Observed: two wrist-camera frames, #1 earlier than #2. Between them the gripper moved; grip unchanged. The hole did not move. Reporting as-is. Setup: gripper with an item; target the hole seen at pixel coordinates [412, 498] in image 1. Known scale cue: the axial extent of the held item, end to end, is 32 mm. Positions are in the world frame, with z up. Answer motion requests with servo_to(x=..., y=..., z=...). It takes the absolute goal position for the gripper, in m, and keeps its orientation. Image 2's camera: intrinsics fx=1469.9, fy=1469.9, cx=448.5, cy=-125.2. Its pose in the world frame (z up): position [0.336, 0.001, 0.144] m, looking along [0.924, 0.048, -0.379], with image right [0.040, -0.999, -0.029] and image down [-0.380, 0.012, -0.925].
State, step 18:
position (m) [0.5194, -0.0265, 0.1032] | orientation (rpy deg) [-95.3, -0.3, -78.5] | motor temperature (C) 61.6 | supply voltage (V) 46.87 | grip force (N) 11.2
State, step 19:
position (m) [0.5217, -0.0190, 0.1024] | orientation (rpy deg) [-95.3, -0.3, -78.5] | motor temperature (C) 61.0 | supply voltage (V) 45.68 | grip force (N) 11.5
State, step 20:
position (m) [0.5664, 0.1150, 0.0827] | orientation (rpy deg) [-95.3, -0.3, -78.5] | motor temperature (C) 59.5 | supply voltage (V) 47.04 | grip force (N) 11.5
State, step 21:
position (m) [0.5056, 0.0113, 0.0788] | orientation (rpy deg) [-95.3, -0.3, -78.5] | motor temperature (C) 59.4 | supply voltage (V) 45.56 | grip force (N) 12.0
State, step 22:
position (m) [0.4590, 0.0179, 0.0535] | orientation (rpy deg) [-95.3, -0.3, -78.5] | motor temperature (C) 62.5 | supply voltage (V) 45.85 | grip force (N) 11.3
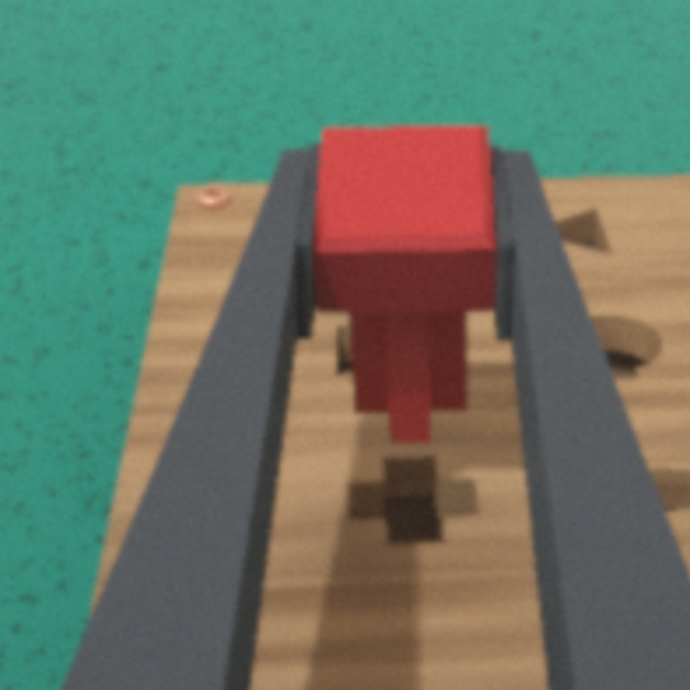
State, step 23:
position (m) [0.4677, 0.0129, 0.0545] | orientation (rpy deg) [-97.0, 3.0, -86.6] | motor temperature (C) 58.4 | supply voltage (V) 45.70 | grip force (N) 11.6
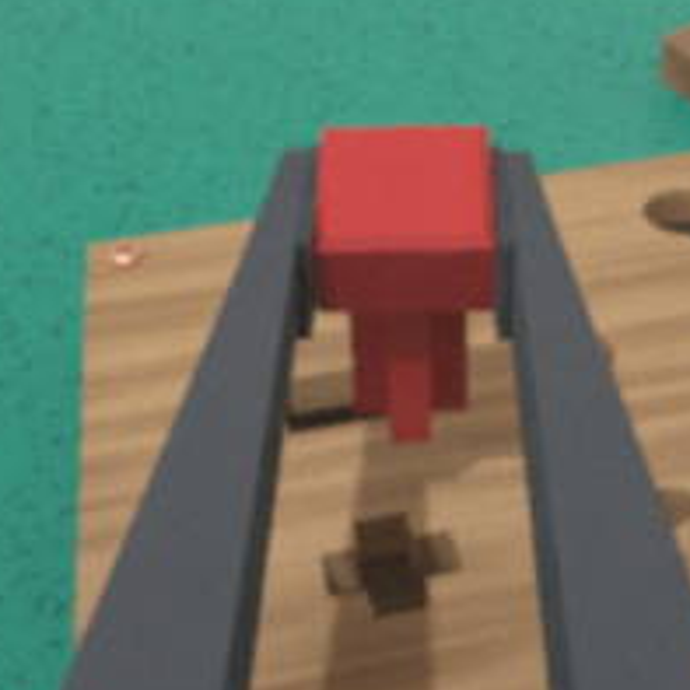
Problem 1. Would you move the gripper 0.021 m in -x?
servo_to(x=0.4467, y=0.0129, z=0.0545)
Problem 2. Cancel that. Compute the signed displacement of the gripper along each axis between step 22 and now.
[0.0087, -0.0050, 0.0010]
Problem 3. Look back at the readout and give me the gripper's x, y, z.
[0.4677, 0.0129, 0.0545]
